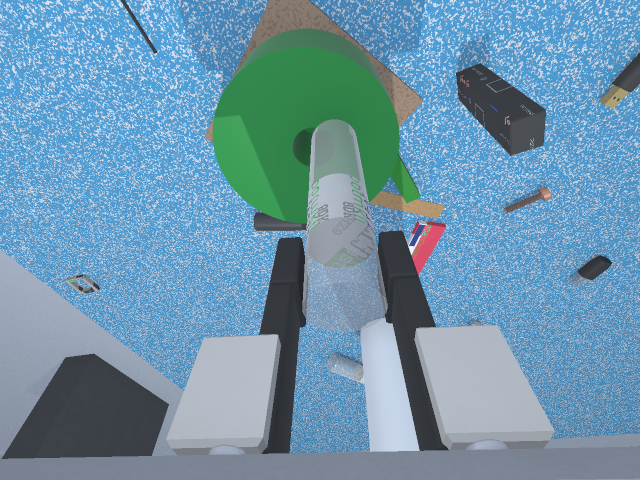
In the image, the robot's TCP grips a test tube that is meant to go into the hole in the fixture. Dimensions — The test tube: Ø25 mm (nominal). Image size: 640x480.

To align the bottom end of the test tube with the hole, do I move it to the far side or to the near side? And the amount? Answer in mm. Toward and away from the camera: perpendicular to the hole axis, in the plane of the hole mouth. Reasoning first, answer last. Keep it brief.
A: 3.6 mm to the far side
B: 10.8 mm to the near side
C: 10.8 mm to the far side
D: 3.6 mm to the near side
Leading end at [333, 140], hole at [313, 148]
Gap along the axis ≈ 13.4 mm
Pushed straight in, it lands at [333, 130]
Its miss has a component of 17.1 px to the near side
Scale that way ≈ 1.59 px/mm
Offset = 17.1 / 1.59 = 10.8 mm
So: C
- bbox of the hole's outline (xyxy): [292, 127, 334, 167]
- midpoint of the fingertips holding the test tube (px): [341, 258]
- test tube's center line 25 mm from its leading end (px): [335, 163]
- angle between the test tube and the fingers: 6°
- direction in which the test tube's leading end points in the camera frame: [0.00, -0.68, 0.74]
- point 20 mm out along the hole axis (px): [313, 164]
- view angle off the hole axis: 26°
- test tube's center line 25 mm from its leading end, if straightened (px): [335, 163]
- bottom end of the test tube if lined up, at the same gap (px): [313, 158]
